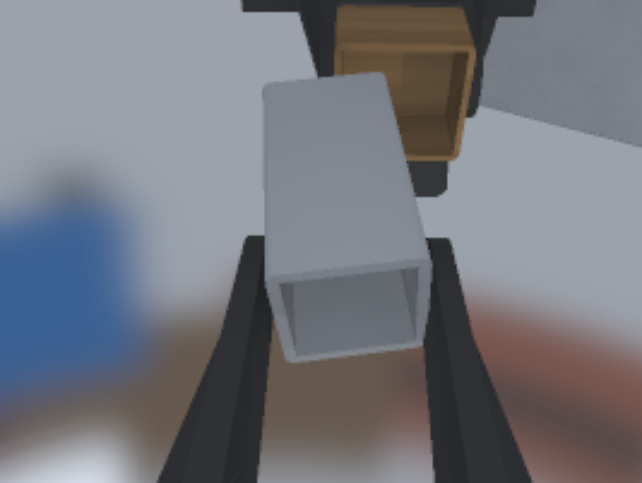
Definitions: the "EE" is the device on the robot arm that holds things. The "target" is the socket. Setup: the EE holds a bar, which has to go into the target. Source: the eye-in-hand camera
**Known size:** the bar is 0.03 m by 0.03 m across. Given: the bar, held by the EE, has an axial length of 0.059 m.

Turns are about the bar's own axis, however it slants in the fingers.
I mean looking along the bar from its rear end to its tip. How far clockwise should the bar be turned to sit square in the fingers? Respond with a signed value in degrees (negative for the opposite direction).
4
